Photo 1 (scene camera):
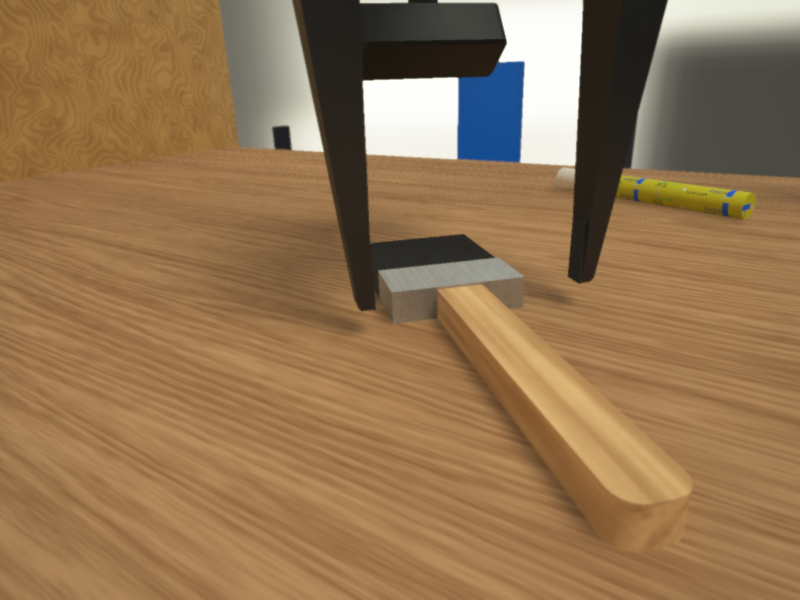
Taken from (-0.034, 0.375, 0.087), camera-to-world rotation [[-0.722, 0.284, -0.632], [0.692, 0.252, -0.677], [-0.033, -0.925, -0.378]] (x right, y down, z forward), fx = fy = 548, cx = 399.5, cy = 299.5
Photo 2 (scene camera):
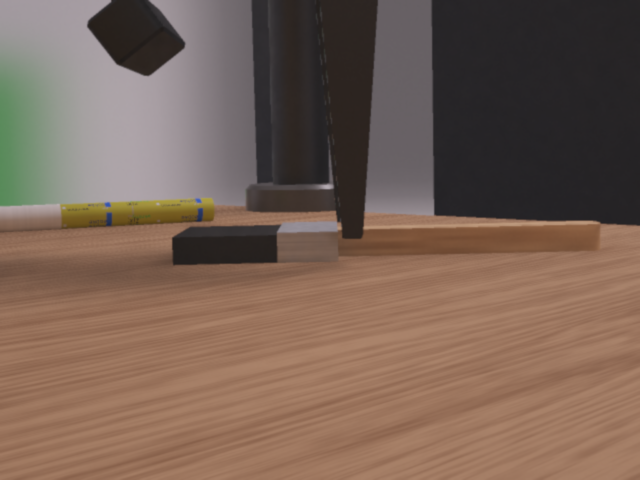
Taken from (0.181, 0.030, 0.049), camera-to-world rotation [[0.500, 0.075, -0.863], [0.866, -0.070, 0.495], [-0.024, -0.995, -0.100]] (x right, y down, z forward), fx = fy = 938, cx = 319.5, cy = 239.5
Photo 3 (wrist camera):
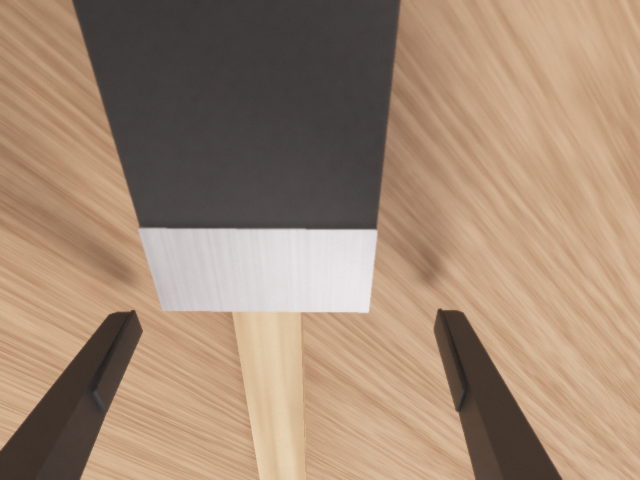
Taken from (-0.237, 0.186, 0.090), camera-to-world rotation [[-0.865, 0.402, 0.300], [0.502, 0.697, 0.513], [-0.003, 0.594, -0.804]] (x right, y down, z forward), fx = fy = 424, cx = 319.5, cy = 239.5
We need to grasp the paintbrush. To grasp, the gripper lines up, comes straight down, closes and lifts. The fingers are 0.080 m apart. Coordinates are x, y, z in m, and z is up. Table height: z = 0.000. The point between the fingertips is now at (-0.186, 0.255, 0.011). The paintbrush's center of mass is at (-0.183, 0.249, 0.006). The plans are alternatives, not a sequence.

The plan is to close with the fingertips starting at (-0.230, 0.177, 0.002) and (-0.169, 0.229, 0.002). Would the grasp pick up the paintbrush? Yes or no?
No

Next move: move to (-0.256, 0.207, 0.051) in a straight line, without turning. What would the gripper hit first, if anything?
Nothing

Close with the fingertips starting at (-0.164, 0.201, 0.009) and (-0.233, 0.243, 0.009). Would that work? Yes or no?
Yes

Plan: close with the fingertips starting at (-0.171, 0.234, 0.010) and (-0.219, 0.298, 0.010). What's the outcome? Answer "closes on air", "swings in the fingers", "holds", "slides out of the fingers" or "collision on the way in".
collision on the way in

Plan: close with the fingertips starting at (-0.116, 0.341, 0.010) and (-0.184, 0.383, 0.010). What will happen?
It slips out of the fingers as they lift.

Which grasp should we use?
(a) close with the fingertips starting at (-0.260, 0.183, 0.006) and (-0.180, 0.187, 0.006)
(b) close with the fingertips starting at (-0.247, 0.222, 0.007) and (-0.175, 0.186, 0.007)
(b)

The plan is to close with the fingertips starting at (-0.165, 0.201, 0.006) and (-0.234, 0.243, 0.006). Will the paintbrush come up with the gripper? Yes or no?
Yes

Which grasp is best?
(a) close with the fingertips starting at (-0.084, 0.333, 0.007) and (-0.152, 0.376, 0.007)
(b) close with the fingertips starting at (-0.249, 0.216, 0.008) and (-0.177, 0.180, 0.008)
(b)

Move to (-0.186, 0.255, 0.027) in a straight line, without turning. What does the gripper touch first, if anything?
Nothing

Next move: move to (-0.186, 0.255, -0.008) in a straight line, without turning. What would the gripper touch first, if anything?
The table
